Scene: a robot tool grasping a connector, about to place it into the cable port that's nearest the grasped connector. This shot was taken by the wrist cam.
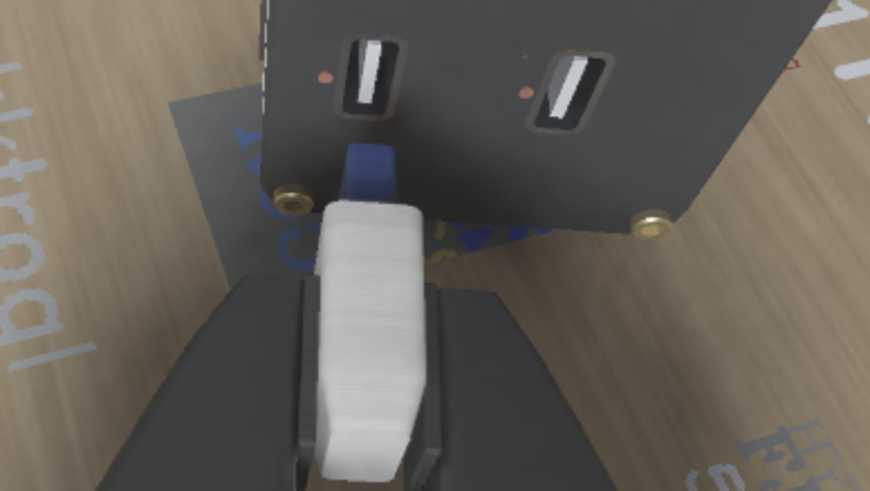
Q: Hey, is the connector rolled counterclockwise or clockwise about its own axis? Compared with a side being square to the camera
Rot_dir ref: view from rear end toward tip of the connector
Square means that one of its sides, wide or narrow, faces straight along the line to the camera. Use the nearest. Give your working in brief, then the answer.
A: Across its tip, its midline runs from (342, 176) to (388, 180)
Square to the camera, that would run from (342, 178) to (388, 178)
So it's rolled about 7° clockwise
So: Clockwise

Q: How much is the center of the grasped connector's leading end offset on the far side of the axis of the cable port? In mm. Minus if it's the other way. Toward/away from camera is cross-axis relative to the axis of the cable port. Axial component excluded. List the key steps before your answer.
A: Tip at (365, 178), cable port at (369, 79)
Gap along the axis ≈ 15.0 mm
Pushed straight in, it lands at (366, 88)
Its miss has a component of 9.2 px farther from the camera
Scale that way ≈ 4.88 px/mm
Offset = 9.2 / 4.88 = 1.9 mm
So: 1.9

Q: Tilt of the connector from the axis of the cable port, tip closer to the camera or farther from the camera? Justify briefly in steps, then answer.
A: If it were straight, the connector would be seen about 55° from end-on
It's seen about 53° from end-on
Its rear end leans 55 - 53 = 2° closer to the camera, so its tip points farther from the camera
So: Farther

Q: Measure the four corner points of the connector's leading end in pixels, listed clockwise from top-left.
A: (348, 140), (396, 144), (380, 212), (336, 209)

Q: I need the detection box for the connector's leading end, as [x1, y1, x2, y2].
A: [336, 140, 396, 212]

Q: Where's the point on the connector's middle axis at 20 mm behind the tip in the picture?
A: (364, 311)

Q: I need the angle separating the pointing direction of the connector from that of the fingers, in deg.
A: 1

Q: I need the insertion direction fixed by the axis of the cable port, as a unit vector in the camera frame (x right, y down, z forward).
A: [0.03, -0.88, 0.47]

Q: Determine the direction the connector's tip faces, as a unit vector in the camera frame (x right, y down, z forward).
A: [0.02, -0.87, 0.49]

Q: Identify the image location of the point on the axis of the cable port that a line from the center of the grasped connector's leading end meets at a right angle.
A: (368, 169)
